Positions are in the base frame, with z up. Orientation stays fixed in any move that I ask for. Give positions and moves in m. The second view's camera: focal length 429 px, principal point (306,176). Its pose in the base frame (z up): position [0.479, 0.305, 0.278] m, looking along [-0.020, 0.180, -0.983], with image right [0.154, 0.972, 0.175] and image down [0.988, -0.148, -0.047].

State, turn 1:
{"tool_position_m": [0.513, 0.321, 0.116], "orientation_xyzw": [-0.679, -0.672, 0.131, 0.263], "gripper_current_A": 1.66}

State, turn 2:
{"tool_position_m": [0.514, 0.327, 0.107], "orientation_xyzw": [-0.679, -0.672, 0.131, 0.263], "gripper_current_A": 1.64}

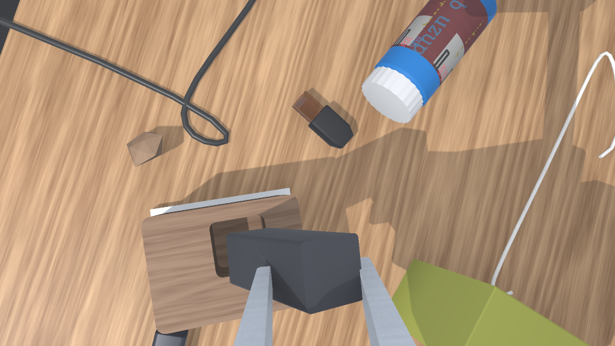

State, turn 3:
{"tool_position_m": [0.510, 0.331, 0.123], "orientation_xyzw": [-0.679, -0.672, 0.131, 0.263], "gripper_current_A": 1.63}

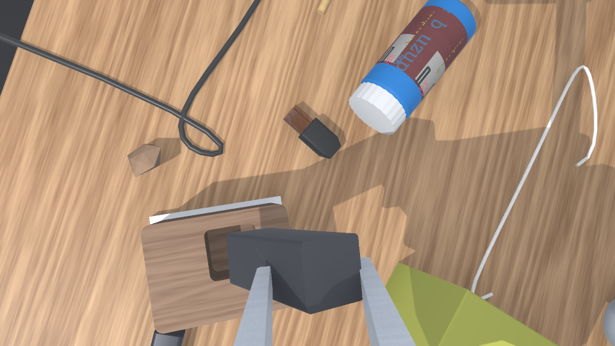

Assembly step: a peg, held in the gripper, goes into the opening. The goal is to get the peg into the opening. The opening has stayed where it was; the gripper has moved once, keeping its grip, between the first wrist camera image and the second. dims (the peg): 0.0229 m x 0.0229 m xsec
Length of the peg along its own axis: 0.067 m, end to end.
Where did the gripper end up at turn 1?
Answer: [0.513, 0.321, 0.116]
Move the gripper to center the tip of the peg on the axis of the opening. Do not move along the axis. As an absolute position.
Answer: [0.510, 0.323, 0.123]
